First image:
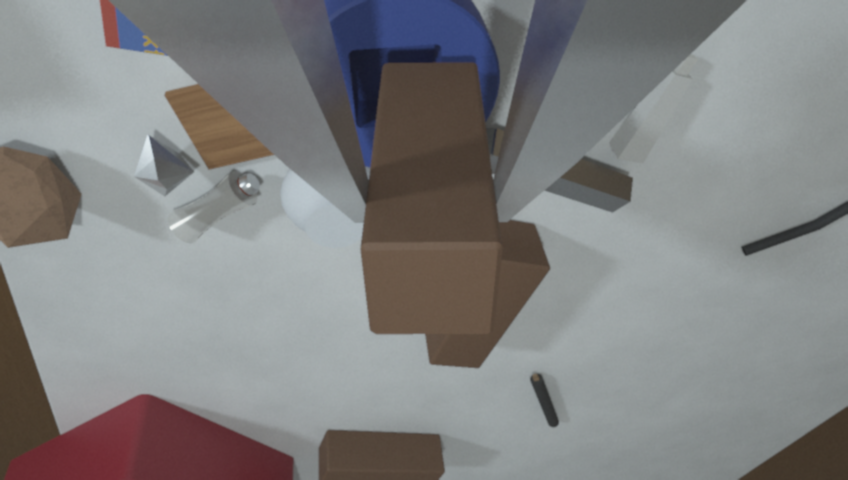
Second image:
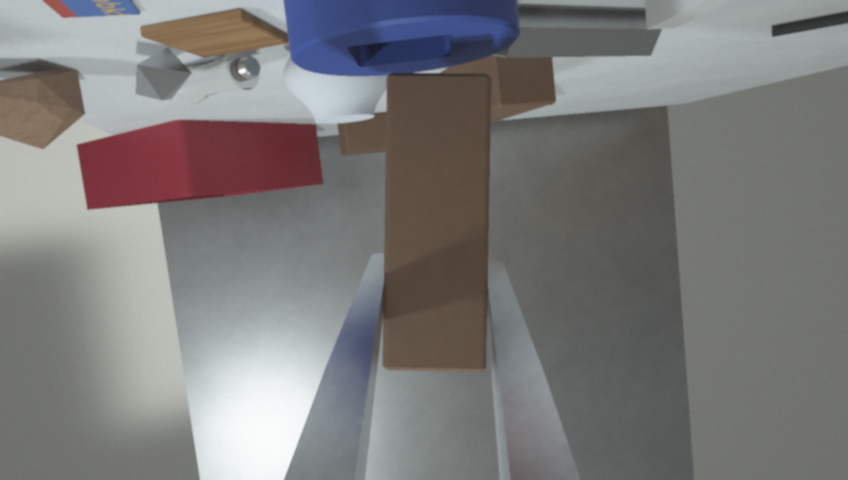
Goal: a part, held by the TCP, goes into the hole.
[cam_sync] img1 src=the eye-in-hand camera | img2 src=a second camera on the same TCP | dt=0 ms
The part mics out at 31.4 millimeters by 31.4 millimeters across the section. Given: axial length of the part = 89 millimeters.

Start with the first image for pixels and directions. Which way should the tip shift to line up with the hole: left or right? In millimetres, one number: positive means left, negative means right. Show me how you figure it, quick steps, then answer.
Tip at x=430, y=103, hole at x=397, y=88
Gap along the axis ≈ 11.6 mm
Pushed straight in, it lands at x=426, y=85
Its miss has a component of 29.0 px right
Scale that way ≈ 2.79 px/mm
Offset = 29.0 / 2.79 = 10.4 mm
=> 10.4
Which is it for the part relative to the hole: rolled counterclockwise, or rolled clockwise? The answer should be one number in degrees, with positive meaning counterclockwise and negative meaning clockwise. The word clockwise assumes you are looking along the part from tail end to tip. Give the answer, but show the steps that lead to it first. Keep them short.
Across its tip, its midline runs from x=388, y=104 to x=472, y=103
Matched to the hole, that would run from x=388, y=104 to x=472, y=103
So it's rolled about 0°
=> 0
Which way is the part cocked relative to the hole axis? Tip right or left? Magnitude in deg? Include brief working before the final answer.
Tip at x=430, y=103
50 mm back along its center line: x=430, y=192
If it were straight, that would be at x=452, y=201
The difference has a component of 19.9 px left
At about 3.5 px/mm, that's 19.9 / 3.5 = 5.7 mm
Its tail end leans asin(5.7 / 50) = 7° that way, so its tip points right
=> right, 7 degrees
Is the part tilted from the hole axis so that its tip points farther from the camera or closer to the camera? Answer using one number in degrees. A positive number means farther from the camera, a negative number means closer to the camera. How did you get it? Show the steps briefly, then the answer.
Tip at x=430, y=103
50 mm back along its center line: x=430, y=192
If it were straight, that would be at x=452, y=201
The difference has a component of 12.0 px closer to the camera
At about 2.56 px/mm, that's 12.0 / 2.56 = 4.7 mm
Its tail end leans asin(4.7 / 50) = 5° that way, so its tip points farther from the camera
=> 5
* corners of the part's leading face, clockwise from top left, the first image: x=386, y=65, x=474, y=64, x=470, y=139, x=390, y=139
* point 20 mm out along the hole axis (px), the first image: x=402, y=120
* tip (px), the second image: x=438, y=84
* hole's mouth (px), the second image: x=402, y=52
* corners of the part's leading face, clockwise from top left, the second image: x=390, y=72, x=487, y=73, x=480, y=95, x=397, y=94
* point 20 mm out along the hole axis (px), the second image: x=409, y=114
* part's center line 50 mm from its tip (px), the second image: x=436, y=239
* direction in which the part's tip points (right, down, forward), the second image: [0.02, -1.00, -0.02]
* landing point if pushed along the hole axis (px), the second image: x=434, y=48
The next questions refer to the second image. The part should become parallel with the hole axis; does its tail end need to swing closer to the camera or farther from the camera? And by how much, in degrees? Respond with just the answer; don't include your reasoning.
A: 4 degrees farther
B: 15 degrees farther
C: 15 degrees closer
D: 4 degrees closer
A
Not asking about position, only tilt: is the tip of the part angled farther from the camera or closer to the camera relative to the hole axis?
farther
